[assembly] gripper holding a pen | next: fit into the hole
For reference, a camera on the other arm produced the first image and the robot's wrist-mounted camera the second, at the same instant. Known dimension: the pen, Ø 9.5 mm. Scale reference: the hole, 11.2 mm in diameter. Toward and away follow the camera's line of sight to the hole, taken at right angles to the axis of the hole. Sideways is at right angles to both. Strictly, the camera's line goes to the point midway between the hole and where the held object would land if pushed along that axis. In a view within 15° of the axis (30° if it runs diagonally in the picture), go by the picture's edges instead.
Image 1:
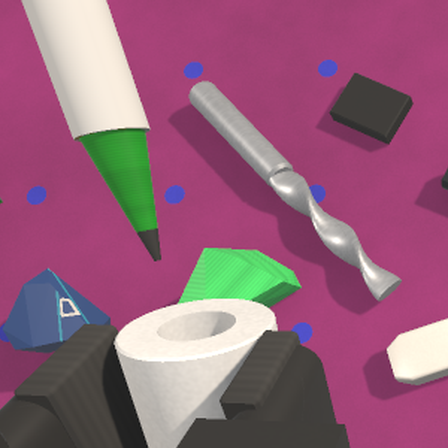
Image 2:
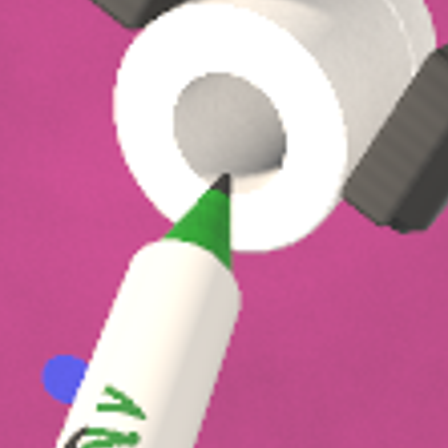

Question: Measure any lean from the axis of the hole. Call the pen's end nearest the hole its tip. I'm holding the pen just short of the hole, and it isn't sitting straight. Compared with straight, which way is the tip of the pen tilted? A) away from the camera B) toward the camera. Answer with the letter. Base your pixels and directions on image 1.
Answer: B
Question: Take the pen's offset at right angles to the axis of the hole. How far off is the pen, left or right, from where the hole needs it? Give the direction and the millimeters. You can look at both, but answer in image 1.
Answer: 3 mm left
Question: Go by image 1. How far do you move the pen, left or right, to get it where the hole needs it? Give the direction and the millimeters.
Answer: 3 mm right
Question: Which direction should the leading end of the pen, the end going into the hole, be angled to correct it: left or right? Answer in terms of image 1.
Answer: left
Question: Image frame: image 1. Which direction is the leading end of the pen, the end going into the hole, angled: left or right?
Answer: right
